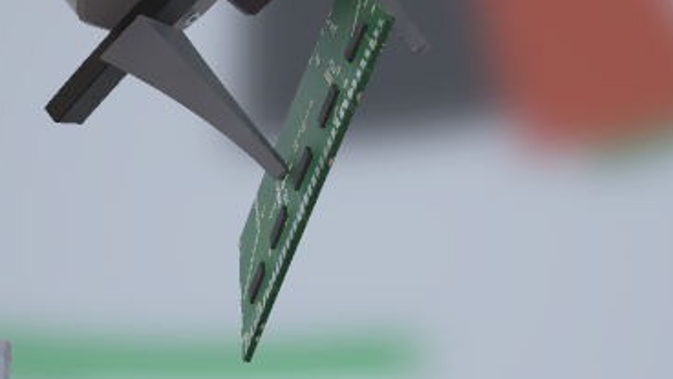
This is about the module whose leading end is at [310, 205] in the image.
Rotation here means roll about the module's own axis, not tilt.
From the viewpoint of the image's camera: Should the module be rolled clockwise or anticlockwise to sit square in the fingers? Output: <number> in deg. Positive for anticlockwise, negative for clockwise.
-25
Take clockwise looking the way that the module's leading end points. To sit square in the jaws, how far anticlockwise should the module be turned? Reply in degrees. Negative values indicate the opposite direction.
25
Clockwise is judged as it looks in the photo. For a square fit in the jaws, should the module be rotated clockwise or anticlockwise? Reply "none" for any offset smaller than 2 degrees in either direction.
Clockwise
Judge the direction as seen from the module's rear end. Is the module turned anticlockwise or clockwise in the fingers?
Clockwise
